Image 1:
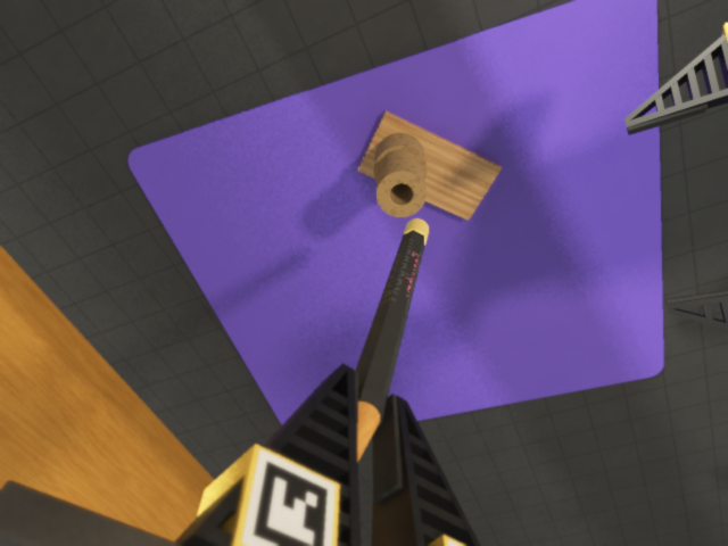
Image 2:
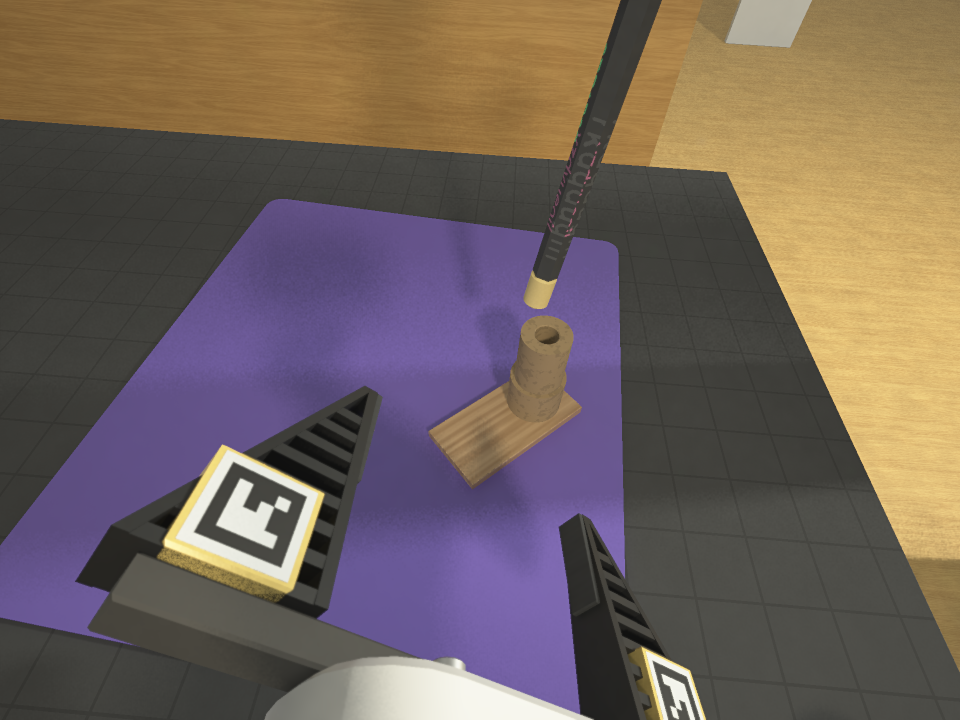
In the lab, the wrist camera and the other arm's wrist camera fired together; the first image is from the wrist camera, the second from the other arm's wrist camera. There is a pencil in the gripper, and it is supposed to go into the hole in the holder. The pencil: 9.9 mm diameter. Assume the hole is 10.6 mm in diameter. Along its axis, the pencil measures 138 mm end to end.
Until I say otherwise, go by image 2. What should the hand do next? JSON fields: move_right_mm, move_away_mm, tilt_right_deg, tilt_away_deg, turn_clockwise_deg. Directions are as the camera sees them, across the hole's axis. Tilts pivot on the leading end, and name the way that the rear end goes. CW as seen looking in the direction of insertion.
{"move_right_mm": 7.4, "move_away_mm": 5.0, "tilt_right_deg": -8, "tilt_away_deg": -7, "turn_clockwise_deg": 0}
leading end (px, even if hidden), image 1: (417, 228)
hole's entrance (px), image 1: (401, 194)
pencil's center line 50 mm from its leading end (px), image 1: (401, 282)
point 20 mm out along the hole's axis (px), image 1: (402, 214)
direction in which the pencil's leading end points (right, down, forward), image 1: [0.20, -0.45, 0.87]
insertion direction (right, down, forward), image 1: [0.04, -0.54, 0.84]
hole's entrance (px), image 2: (547, 334)
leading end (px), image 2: (534, 302)
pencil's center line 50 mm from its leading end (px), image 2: (577, 182)
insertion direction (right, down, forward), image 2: [-0.04, 0.63, 0.77]
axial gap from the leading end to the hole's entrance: 22 mm
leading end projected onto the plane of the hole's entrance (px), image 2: (528, 339)
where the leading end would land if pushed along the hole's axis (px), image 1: (415, 206)
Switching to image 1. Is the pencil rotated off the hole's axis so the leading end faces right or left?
right
